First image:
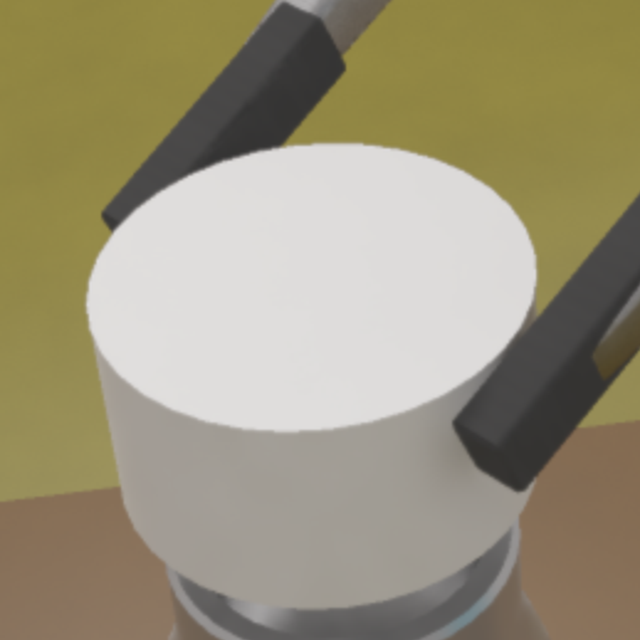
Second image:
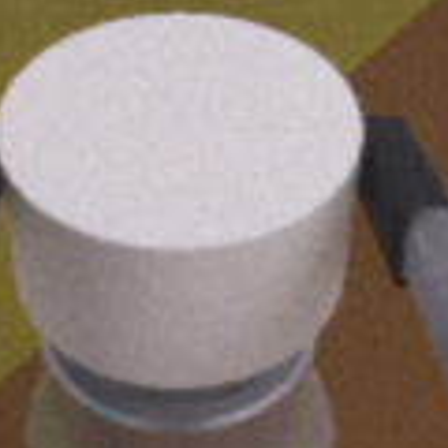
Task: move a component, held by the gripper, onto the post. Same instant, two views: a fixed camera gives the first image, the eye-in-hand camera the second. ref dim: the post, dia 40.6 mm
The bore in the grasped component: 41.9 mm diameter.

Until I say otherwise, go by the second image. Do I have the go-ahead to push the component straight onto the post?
Yes. It's lined up and straight, so slide it straight on.
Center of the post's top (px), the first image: (340, 529)
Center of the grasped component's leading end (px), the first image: (328, 458)
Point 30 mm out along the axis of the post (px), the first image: (319, 327)
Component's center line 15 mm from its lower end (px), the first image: (317, 355)
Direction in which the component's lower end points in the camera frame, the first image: [0.11, 0.69, 0.72]
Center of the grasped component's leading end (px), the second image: (180, 256)
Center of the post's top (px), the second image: (178, 312)
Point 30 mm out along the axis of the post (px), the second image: (177, 159)
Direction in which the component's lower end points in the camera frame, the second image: [-0.01, 0.76, 0.64]
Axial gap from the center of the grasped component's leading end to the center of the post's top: 11 mm
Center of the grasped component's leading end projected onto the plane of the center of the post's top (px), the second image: (180, 310)
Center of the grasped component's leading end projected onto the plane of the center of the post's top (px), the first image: (335, 530)
